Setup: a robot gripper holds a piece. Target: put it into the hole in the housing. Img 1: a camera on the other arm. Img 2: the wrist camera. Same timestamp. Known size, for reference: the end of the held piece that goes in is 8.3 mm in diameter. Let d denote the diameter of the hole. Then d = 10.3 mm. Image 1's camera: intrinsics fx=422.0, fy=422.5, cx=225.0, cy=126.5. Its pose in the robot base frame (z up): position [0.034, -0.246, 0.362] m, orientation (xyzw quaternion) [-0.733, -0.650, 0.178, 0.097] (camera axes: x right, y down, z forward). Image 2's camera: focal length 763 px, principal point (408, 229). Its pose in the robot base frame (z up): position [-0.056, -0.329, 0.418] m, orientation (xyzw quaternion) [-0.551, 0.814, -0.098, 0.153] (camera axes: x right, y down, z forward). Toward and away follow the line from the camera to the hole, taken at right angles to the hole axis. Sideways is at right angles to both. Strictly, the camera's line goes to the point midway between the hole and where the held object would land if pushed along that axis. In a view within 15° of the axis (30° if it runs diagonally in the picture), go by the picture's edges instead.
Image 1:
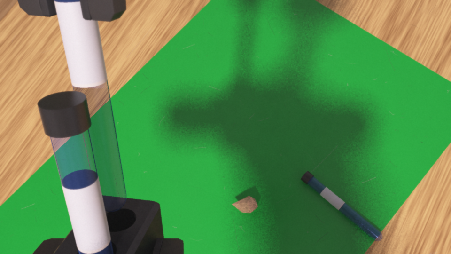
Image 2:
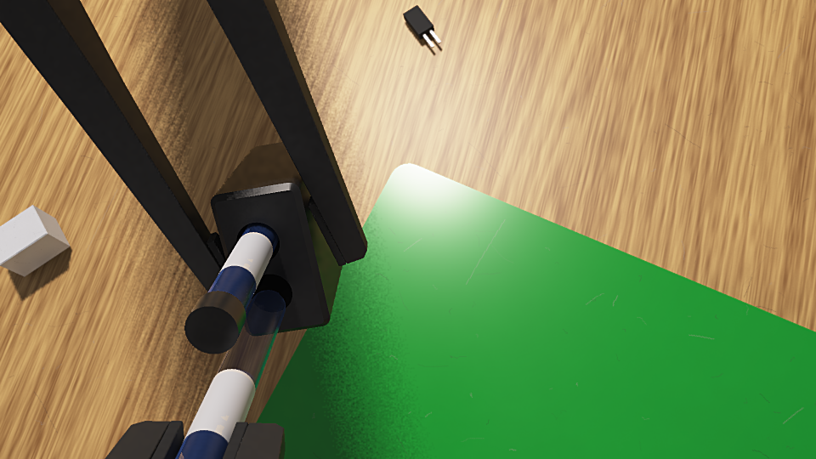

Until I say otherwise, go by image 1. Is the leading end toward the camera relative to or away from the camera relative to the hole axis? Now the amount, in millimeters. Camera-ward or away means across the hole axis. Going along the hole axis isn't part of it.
0.3 mm away
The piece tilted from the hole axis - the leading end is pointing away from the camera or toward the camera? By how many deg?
0 deg
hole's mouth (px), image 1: (118, 219)
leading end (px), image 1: (113, 208)
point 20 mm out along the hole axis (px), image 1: (107, 161)
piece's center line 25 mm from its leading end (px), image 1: (99, 131)
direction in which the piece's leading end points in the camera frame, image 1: [0.03, 0.88, 0.47]
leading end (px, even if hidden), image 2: (271, 300)
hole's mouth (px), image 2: (271, 293)
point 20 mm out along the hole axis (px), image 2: (254, 332)
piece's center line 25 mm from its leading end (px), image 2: (248, 352)
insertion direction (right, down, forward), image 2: [0.01, -0.35, 0.94]
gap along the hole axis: 4.1 mm
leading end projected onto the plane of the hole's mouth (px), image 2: (274, 292)
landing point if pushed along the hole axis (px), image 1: (116, 219)
